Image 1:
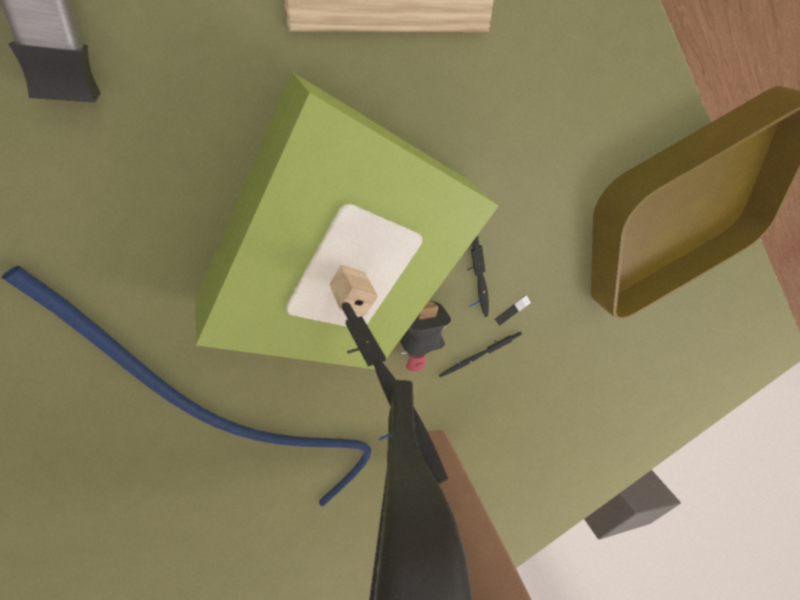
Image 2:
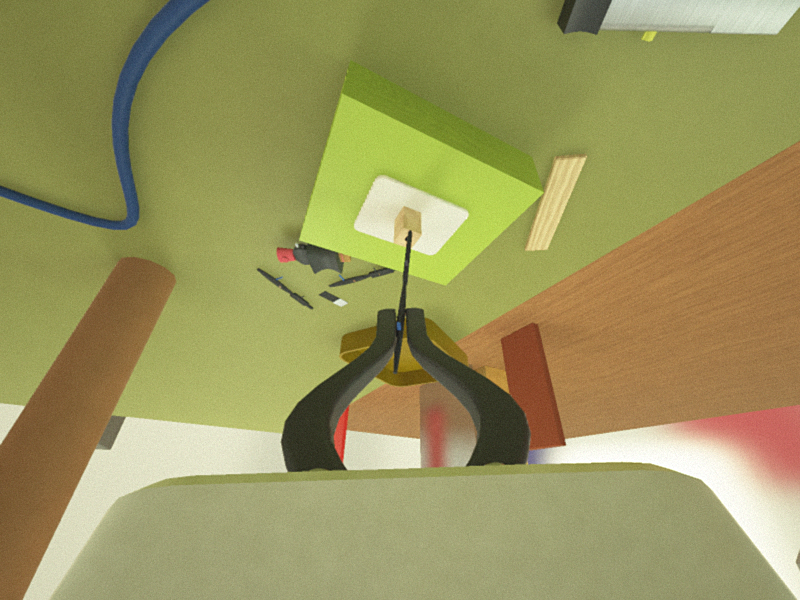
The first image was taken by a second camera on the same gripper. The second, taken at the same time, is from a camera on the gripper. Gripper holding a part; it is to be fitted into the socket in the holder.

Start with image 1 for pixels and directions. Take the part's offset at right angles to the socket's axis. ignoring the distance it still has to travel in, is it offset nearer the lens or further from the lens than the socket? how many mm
nearer the lens, 3.5 mm
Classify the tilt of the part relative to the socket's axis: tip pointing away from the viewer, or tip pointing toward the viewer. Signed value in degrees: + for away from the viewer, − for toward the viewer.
-6.5
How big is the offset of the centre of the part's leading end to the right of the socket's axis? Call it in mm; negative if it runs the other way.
-5.1
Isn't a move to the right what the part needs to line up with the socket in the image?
Yes
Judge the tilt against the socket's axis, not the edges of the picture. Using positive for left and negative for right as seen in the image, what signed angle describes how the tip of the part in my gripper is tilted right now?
4.1°
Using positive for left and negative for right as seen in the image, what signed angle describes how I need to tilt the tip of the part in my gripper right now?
-4.1°
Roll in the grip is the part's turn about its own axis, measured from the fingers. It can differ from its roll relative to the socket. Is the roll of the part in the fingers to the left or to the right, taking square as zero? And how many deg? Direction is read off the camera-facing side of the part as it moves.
Unclear from this view: probably between 27.0° left and 7.0° right. I'd look again from closer, or from another side.
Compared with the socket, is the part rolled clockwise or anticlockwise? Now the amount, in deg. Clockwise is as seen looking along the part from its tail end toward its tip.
Can't tell exactly from this view: probably between 14.0° anticlockwise and 47.0° anticlockwise. A closer look or another angle would help.
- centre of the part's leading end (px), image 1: (344, 303)
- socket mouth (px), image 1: (359, 302)
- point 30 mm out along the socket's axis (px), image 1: (386, 359)
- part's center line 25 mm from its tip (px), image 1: (372, 353)
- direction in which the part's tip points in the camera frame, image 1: [-0.46, -0.66, 0.60]
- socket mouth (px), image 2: (407, 238)
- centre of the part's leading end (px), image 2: (410, 231)
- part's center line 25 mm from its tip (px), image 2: (405, 275)
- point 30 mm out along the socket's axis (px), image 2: (406, 286)
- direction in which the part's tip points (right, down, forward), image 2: [0.10, -0.90, 0.43]
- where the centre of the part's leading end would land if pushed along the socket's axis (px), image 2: (410, 230)
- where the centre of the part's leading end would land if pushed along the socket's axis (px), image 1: (343, 302)
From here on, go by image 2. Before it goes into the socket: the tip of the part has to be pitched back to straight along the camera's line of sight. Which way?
Away from the lens
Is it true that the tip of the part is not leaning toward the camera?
No
